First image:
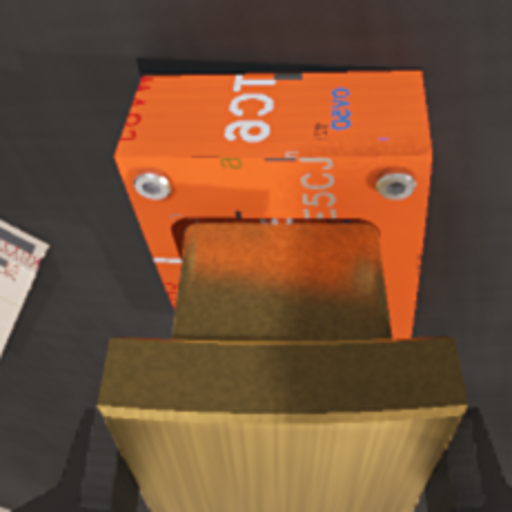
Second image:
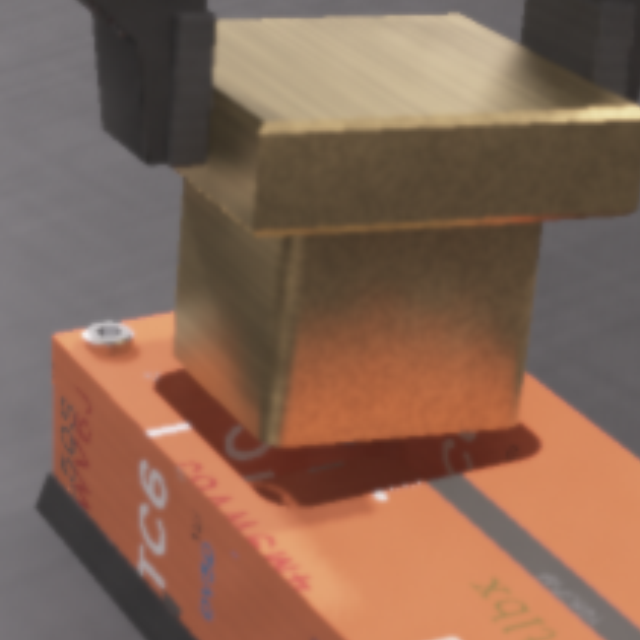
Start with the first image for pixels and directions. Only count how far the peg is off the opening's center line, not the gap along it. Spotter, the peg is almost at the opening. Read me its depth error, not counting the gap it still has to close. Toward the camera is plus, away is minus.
+2.1 mm

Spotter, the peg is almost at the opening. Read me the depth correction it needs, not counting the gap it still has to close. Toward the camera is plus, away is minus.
-2.1 mm

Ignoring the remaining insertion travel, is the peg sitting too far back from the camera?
No.

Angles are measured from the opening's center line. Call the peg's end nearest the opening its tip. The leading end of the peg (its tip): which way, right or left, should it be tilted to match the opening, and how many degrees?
Right, 4.2°

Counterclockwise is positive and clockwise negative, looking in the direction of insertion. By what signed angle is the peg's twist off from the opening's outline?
-5.0°

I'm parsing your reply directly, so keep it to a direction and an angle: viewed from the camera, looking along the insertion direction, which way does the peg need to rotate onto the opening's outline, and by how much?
counterclockwise 5.0°

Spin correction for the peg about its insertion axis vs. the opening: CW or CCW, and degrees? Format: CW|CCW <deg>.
CCW 5.0

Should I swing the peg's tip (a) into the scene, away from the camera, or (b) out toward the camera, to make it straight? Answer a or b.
b

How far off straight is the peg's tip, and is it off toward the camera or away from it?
5.1°, away from the camera
